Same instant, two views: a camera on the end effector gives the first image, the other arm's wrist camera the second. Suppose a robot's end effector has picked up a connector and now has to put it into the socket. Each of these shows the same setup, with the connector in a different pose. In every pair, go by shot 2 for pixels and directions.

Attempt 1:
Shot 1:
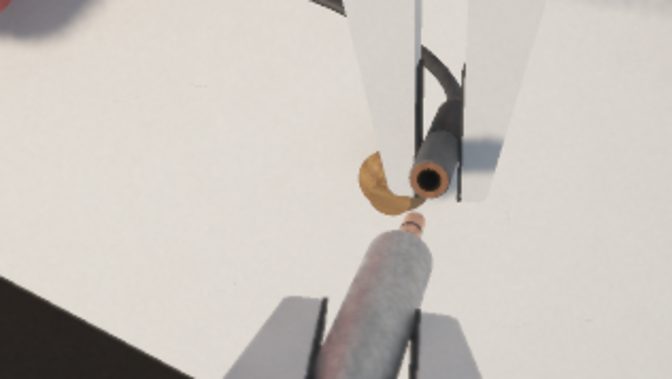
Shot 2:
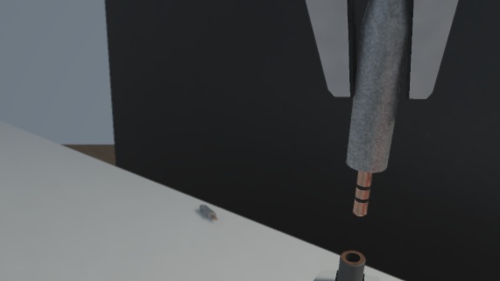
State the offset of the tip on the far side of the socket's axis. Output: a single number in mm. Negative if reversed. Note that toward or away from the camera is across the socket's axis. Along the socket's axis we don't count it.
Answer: 1.3
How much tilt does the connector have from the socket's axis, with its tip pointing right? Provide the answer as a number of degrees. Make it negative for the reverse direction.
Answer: 0

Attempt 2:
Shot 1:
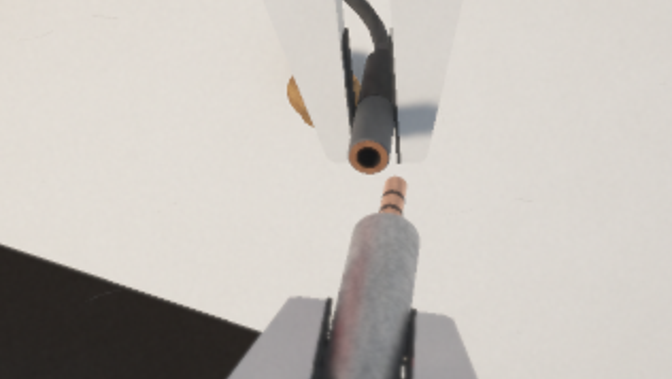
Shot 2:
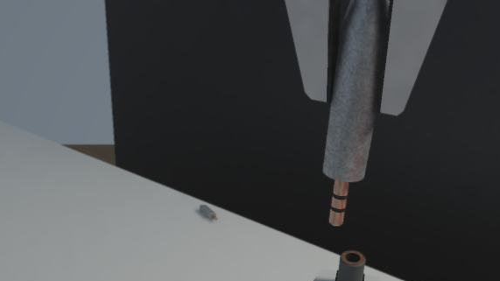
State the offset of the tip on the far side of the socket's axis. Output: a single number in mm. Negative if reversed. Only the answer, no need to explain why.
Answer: -2.6
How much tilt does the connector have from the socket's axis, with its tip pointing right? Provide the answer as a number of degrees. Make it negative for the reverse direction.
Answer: -3

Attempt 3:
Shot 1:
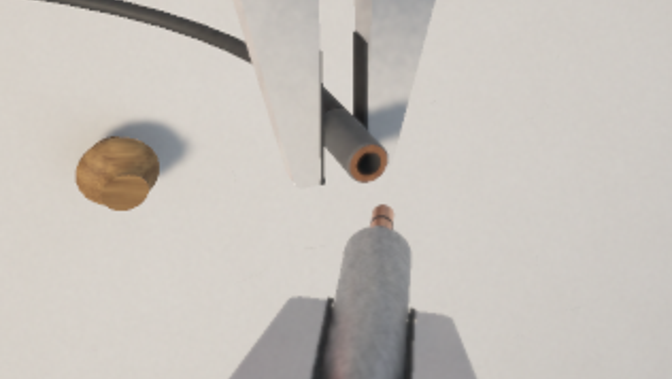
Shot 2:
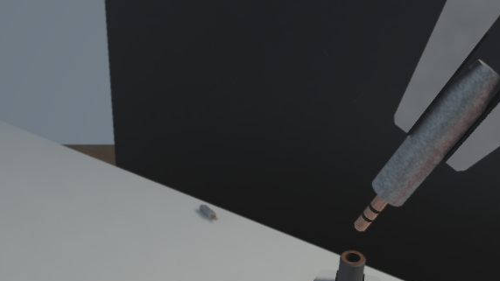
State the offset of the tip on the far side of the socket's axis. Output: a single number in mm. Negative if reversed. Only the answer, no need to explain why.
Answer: 5.6
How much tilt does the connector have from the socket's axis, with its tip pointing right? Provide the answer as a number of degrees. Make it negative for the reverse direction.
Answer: -26
